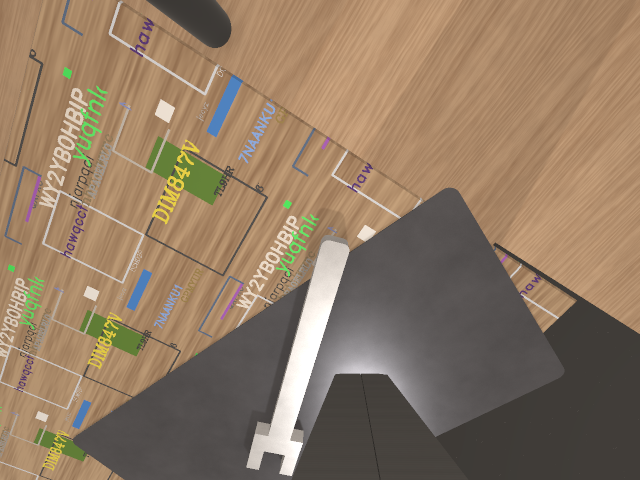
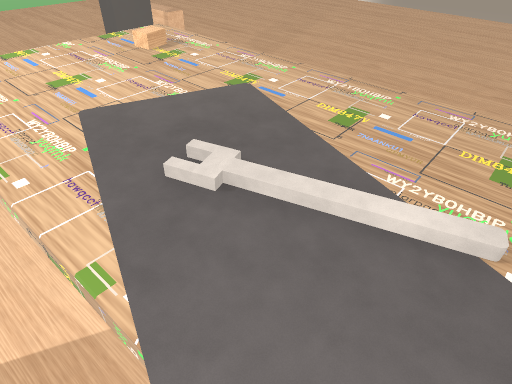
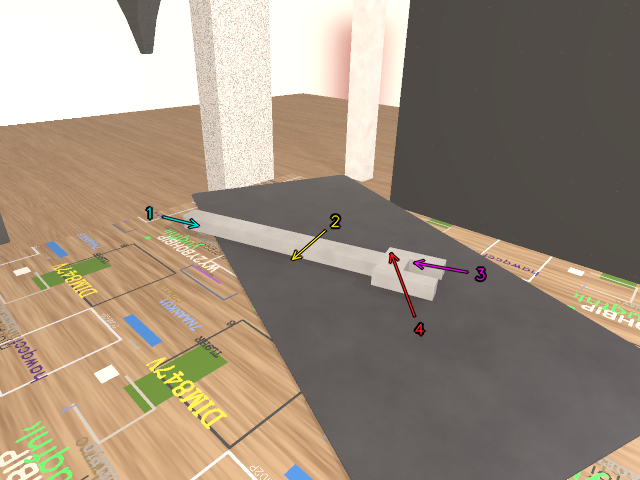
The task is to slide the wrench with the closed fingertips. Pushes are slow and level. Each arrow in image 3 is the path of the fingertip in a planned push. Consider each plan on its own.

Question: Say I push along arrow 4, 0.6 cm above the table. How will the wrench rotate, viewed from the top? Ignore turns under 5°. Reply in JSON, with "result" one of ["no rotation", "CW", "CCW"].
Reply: {"result": "CCW"}

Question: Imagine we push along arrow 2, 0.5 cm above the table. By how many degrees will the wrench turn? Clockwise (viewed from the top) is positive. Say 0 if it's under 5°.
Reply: -17
